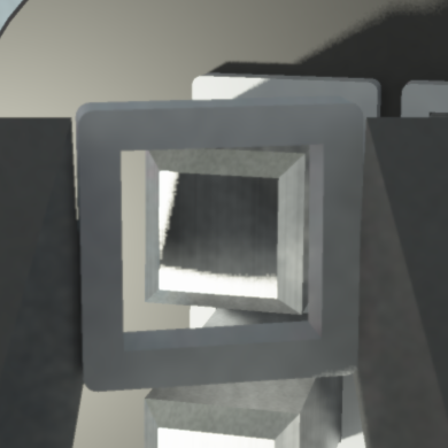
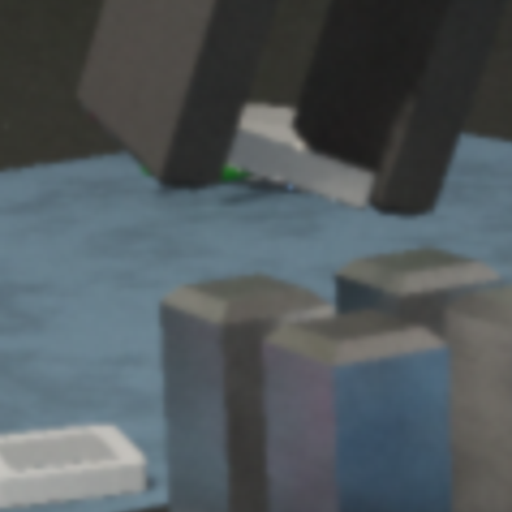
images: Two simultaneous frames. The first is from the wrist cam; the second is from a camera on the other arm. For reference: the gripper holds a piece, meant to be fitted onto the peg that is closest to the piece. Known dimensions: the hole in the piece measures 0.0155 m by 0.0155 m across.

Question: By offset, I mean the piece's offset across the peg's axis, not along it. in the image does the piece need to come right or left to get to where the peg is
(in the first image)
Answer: left
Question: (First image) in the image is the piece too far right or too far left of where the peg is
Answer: too far right
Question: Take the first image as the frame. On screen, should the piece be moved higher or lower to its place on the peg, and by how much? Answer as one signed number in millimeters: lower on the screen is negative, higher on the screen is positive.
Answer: -3 mm
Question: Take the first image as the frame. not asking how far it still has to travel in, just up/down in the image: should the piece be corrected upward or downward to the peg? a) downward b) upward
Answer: a
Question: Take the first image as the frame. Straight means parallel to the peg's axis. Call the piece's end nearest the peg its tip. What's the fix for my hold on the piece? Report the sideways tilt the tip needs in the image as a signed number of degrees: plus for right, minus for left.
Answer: 23°
